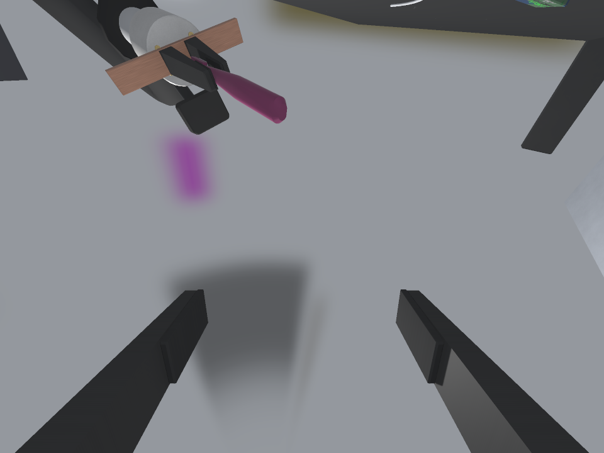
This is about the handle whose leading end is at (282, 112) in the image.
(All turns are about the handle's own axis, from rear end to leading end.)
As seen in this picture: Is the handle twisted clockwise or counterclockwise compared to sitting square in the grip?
clockwise
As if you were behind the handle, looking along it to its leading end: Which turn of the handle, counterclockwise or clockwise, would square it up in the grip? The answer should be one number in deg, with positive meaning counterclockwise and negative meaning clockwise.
-21
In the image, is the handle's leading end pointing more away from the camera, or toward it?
toward
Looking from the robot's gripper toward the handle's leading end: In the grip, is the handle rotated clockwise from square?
no
